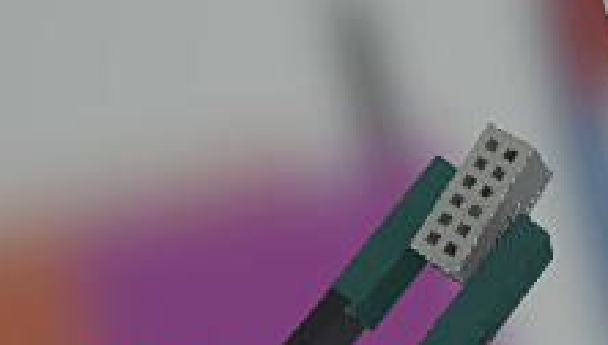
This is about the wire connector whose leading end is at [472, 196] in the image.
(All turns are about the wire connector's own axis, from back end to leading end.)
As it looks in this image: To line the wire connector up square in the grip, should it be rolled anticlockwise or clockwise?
clockwise
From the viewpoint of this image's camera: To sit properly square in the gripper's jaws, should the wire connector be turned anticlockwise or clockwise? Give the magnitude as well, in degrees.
clockwise, 5°
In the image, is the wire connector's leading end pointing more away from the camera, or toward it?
toward
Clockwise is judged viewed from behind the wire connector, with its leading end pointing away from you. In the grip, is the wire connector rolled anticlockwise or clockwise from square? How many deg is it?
clockwise, 5°
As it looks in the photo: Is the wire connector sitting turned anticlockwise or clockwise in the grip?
anticlockwise
